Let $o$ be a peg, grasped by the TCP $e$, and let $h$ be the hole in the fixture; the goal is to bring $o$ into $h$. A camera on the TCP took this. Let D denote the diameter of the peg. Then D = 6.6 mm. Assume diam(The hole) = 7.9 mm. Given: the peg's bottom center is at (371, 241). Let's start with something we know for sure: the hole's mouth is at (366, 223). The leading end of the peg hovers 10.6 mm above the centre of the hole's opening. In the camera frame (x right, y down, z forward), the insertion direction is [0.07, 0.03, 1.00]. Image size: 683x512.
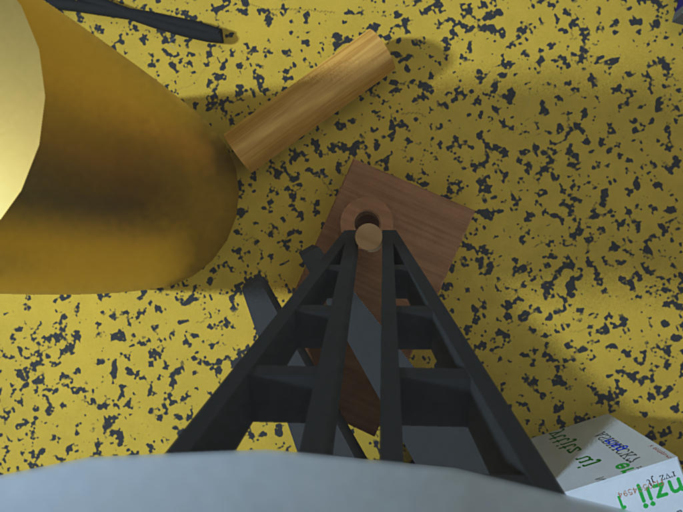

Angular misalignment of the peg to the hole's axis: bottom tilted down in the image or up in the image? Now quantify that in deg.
Up, 1°

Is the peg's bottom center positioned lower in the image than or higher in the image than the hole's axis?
Lower

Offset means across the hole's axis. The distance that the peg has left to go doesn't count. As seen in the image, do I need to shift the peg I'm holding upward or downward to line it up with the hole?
upward
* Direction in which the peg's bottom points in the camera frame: [0.08, 0.01, 1.00]

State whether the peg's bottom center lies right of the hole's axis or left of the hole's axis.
Right

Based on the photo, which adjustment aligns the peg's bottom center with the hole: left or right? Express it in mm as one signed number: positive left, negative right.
2
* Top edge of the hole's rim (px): (366, 210)
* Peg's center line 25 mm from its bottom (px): (369, 237)
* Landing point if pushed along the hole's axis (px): (372, 243)
